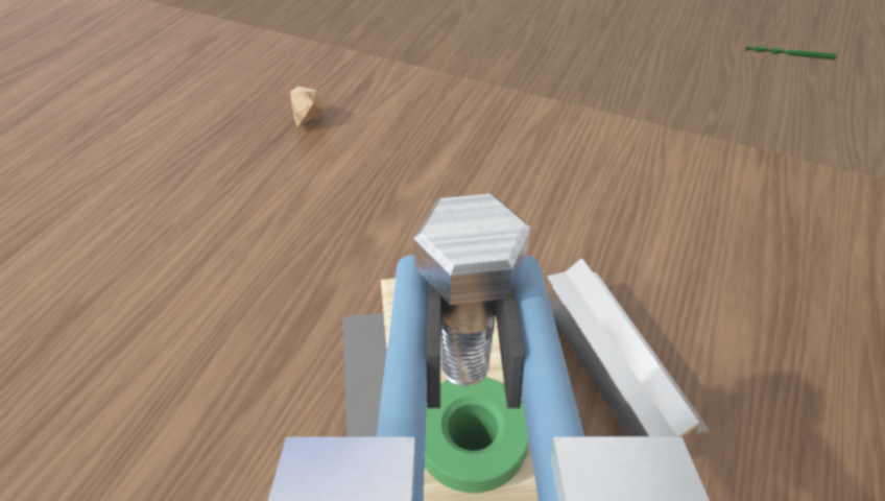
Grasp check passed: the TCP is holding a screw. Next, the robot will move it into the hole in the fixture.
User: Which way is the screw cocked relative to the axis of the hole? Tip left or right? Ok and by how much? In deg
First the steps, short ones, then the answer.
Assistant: Tip at (465, 365)
30 mm back along its center line: (469, 290)
If it were straight, that would be at (468, 286)
The difference has a component of 0.8 px right
At about 4.88 px/mm, that's 0.8 / 4.88 = 0.2 mm
Its tail end leans asin(0.2 / 30) = 0° that way
So: 0°
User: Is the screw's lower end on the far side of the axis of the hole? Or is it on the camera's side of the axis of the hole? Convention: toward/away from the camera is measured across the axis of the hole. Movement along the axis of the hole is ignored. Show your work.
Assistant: Tip at (465, 365), hole at (472, 424)
Gap along the axis ≈ 16.2 mm
Pushed straight in, it lands at (463, 399)
Its miss has a component of 24.2 px away from the camera
Scale that way ≈ 3.55 px/mm
Offset = 24.2 / 3.55 = 6.8 mm
So: Far side
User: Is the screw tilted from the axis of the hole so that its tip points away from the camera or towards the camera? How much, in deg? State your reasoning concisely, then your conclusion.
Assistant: If it were straight, the screw would be seen about 32° from end-on
It's seen about 30° from end-on
Its tail end leans 32 - 30 = 2° towards the camera, so its tip points away from the camera
So: 2° away
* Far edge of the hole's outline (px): (474, 401)
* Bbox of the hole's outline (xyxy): [447, 401, 498, 448]
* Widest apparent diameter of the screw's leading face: 48 px
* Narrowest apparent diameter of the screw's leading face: 42 px
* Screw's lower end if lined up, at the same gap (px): (475, 391)
